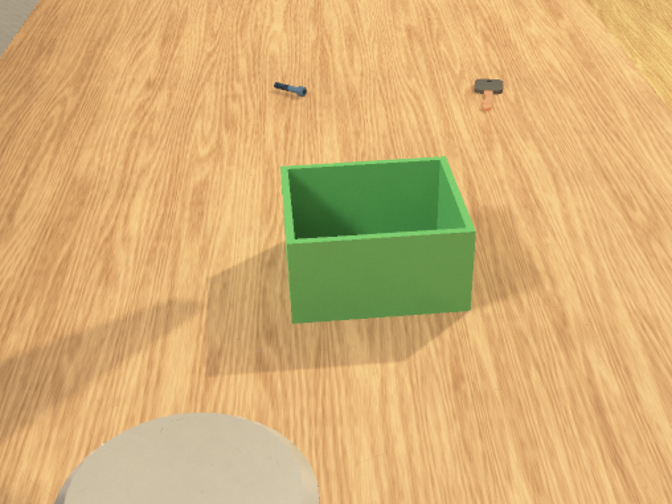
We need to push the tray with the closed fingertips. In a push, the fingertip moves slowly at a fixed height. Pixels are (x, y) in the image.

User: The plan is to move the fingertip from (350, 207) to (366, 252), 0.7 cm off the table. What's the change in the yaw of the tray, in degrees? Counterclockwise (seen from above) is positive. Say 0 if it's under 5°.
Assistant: 0

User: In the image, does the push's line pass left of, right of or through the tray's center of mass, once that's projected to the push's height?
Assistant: Through it

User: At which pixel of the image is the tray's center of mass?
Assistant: (372, 244)

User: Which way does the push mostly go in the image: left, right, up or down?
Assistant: down
